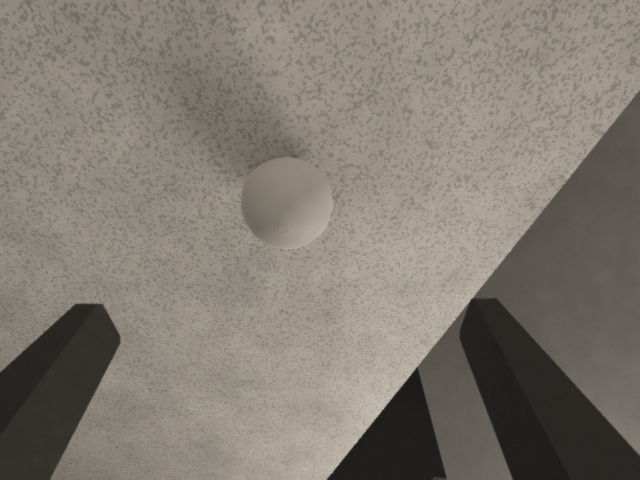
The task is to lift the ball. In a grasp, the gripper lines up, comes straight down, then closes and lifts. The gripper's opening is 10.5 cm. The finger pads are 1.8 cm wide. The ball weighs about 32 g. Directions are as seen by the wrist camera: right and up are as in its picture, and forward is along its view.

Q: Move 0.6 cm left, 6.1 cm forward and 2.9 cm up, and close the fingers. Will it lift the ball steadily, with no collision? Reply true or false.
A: false

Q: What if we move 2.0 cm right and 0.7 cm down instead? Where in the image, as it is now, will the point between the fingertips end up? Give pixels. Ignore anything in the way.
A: (357, 342)

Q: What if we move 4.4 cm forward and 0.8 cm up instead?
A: (297, 277)

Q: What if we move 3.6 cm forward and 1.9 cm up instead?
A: (296, 251)

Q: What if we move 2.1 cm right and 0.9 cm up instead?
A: (357, 288)

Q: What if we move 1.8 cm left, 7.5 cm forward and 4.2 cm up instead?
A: (267, 204)

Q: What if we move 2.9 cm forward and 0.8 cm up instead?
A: (295, 279)
